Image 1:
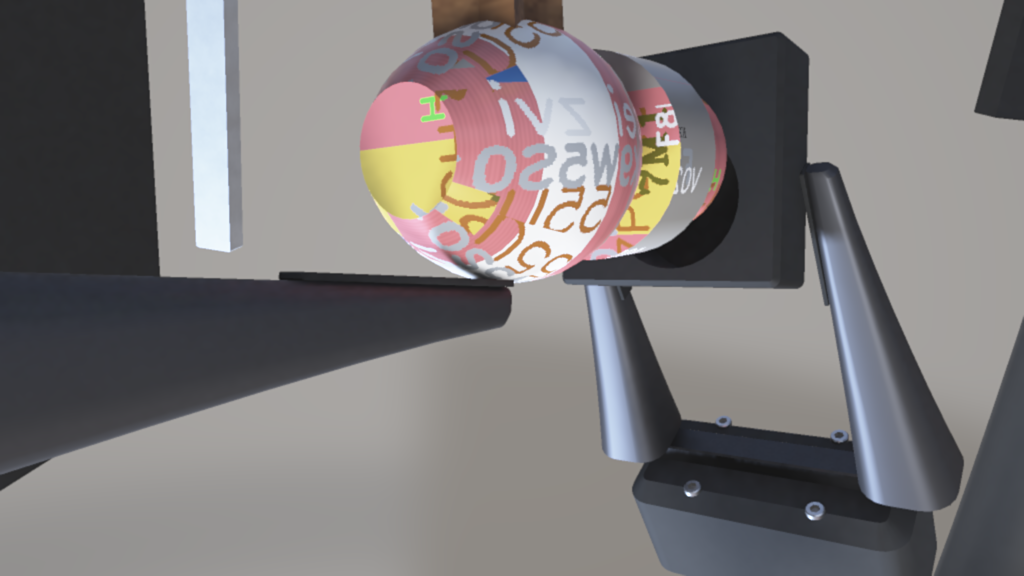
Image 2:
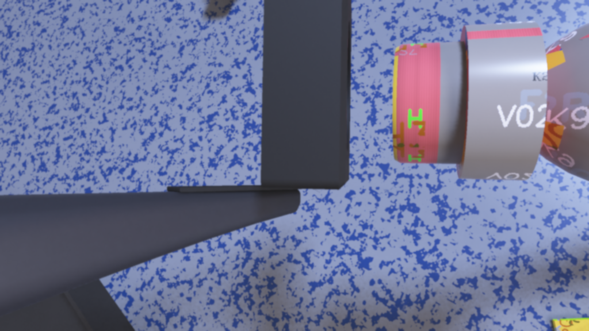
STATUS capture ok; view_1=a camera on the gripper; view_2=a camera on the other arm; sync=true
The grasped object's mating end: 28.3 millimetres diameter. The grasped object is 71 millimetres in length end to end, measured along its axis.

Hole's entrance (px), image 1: [671, 198]
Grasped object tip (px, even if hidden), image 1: [660, 158]
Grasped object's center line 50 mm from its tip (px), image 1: [507, 154]
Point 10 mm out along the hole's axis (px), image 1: [649, 193]
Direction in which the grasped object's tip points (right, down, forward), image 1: [0.60, -0.12, 0.79]
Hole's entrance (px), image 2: [348, 87]
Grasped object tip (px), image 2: [395, 104]
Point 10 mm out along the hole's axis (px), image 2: [392, 87]
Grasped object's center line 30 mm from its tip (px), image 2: [532, 102]
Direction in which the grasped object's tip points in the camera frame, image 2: [-0.96, -0.02, 0.27]
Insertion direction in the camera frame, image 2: [-0.99, -0.02, 0.14]
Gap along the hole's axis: 11 mm
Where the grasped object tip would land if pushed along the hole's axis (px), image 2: [348, 104]
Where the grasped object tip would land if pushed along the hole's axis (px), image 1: [685, 166]
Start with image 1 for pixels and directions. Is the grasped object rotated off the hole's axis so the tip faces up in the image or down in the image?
Up
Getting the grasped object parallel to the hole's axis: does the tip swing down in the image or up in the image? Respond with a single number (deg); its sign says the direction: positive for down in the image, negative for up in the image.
7
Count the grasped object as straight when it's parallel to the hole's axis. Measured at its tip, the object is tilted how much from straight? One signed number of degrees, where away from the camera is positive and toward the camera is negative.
+3°
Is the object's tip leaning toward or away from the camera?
It's leaning away from the camera.
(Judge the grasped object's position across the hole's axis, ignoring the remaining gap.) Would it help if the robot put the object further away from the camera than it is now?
Yes
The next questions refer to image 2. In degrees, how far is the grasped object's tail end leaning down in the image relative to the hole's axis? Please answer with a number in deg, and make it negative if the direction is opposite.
-1
